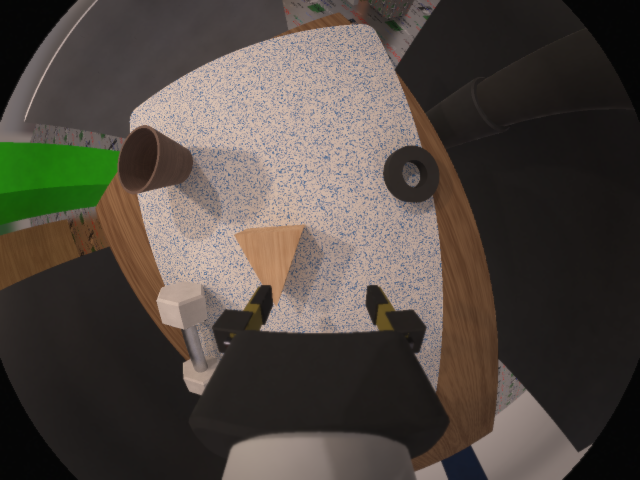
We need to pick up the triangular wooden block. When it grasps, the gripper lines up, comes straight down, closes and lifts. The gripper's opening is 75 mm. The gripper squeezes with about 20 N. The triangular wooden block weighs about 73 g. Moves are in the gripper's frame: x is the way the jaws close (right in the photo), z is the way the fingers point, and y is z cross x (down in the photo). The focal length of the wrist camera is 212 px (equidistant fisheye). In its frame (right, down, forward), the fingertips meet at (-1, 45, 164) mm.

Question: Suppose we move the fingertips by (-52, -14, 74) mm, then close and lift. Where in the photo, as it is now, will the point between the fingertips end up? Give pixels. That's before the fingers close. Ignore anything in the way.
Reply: (272, 253)

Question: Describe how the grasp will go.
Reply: It's held firmly, and lifts cleanly.
